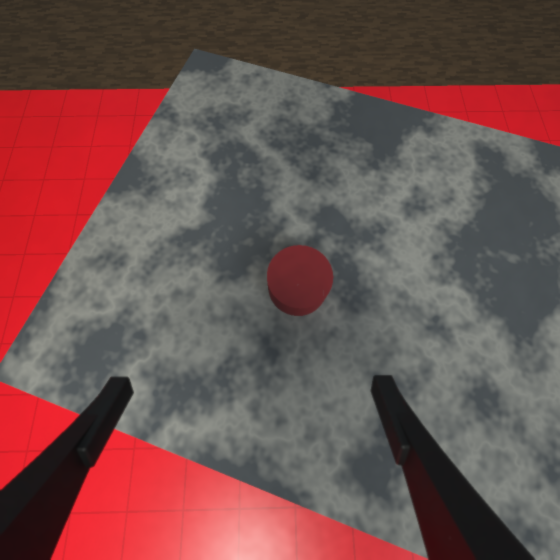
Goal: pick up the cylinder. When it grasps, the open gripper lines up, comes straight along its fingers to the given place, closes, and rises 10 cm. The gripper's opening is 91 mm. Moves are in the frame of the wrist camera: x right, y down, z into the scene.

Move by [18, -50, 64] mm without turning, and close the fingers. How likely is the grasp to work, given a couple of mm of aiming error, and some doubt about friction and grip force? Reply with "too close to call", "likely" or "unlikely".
too close to call

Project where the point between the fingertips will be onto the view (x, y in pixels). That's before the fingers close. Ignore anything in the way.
[292, 262]

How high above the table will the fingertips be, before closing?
28 mm

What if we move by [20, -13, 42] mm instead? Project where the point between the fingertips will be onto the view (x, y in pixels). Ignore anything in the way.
[297, 330]

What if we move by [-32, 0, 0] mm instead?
[168, 383]

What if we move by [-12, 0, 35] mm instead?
[234, 359]

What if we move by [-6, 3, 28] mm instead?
[244, 369]
